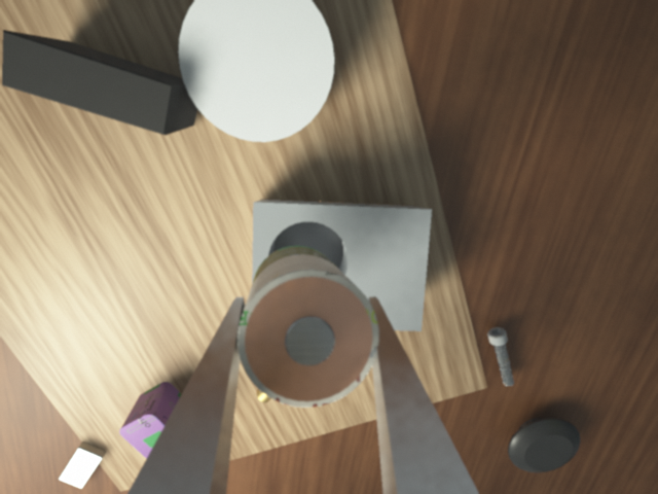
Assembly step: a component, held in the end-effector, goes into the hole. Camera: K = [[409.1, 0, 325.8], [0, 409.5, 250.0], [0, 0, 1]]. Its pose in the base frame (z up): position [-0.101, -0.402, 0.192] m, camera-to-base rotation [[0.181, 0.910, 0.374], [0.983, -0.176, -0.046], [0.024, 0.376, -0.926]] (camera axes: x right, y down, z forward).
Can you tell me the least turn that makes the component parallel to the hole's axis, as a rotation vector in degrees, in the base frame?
[5, 2, 1]
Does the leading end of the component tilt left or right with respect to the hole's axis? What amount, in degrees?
left, 5°
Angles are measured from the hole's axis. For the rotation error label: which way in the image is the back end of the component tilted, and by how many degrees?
Right, 5°
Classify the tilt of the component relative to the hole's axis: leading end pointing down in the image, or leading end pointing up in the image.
down
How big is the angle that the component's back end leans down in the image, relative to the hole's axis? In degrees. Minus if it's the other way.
-3
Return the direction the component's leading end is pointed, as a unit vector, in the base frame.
[0.26, -0.15, -0.96]
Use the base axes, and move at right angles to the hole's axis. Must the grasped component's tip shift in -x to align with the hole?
yes
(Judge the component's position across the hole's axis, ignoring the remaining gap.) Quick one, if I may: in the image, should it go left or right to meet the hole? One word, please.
right
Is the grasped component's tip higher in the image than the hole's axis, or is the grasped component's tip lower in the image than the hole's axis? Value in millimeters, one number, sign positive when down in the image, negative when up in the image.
7
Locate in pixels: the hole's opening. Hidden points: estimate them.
(308, 261)
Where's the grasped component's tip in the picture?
(296, 288)
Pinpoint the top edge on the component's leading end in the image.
(296, 245)
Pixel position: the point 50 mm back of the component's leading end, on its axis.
(306, 326)
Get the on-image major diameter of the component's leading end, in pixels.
87 px
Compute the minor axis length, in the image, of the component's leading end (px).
85 px
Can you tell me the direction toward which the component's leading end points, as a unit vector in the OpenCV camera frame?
[-0.12, -0.10, 0.99]
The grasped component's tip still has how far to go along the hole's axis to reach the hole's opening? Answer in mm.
Unclear when looking along the axis: probably 6 to 24 mm. A side view would settle it.
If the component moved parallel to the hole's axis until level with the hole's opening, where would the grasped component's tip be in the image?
(298, 276)
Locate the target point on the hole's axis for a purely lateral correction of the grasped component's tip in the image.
(307, 271)
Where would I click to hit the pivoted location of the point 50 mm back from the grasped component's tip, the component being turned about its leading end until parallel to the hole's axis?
(289, 338)
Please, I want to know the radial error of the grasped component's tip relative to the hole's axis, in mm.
8 mm
